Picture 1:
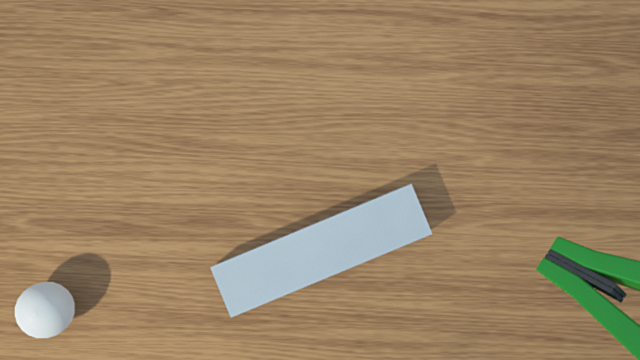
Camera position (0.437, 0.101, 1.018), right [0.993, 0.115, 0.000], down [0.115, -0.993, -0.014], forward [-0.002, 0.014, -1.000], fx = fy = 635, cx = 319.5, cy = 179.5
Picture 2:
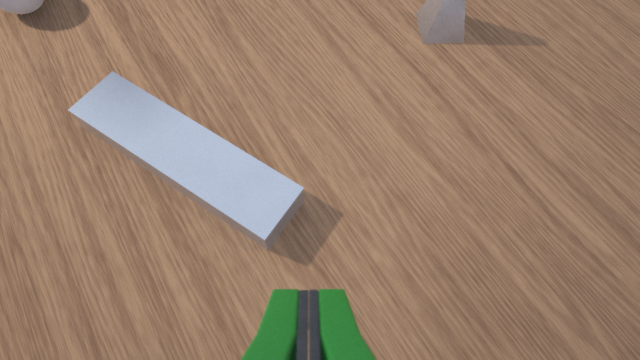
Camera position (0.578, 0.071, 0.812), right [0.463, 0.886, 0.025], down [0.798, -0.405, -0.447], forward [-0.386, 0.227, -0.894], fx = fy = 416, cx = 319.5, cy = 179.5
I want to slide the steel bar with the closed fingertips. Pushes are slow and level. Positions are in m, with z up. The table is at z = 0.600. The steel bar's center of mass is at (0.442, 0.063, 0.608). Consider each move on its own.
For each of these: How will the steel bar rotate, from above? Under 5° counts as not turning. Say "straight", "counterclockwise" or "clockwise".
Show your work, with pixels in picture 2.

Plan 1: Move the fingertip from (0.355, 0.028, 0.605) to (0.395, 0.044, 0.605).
Center of mass: (185, 155)
Path: (87, 72) to (130, 109)
The line of the push goes through the center of mass.
That leaves almost no lever to turn it.
Answer: straight

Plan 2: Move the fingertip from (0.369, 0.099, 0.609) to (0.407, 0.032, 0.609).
Center of mass: (185, 155)
Path: (200, 45) to (112, 128)
Looking along the push, its line passes 0.046 m right of the center of mass.
Pushing on the right turns it counterclockwise.
Answer: counterclockwise
